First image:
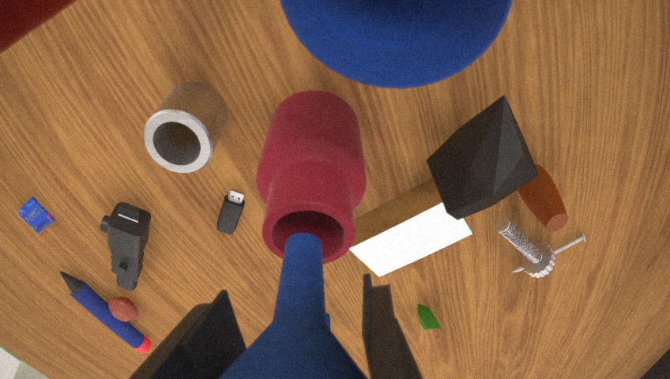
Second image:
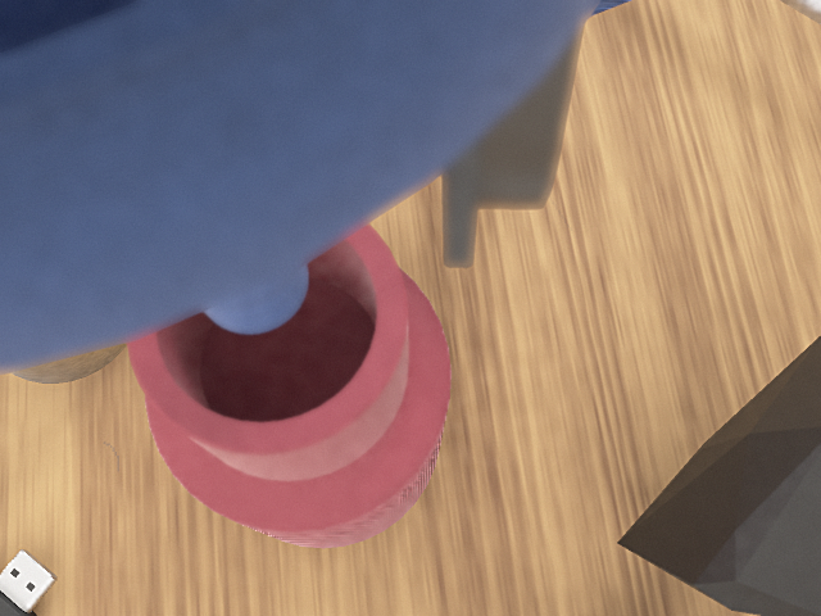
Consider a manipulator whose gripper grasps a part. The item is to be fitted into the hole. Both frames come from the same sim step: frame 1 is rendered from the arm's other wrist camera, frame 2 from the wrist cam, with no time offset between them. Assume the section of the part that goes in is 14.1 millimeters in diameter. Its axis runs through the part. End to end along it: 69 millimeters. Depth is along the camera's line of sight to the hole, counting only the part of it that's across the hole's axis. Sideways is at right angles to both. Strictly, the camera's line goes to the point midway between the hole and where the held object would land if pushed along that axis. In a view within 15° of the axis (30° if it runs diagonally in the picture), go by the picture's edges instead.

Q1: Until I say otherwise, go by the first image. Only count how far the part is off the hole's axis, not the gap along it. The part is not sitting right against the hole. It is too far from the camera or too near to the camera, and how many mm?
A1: Too near to the camera, by 2 mm.
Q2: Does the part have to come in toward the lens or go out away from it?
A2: out
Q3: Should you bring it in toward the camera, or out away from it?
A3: Out away from it
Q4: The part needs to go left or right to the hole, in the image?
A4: Right
